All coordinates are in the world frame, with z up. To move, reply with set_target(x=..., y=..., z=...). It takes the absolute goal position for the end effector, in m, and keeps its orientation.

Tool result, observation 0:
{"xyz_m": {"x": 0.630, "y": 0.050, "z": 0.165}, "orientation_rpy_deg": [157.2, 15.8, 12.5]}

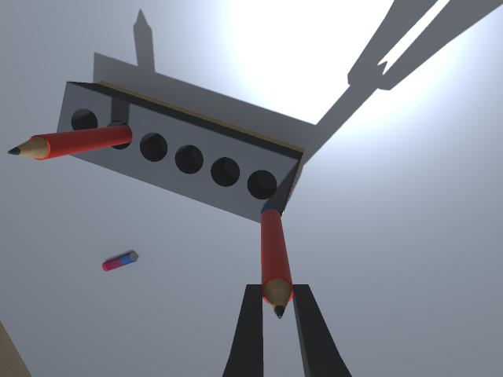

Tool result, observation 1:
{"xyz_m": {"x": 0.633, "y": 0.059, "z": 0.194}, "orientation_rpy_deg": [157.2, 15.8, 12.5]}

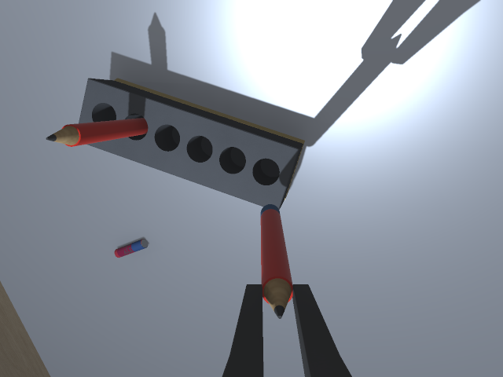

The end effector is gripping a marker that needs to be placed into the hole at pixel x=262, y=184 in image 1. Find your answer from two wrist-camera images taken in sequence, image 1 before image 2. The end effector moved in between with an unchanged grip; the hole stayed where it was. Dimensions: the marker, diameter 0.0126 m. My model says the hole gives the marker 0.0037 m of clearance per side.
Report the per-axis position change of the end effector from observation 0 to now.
{"x": 0.003, "y": 0.009, "z": 0.029}

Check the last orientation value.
[157.2, 15.8, 12.5]
